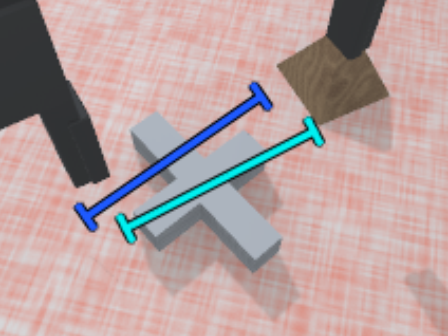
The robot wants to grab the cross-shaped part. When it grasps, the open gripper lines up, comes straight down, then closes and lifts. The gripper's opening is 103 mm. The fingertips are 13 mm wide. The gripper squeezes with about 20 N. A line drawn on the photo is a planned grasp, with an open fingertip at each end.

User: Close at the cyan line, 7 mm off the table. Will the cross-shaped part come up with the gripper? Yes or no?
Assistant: Yes
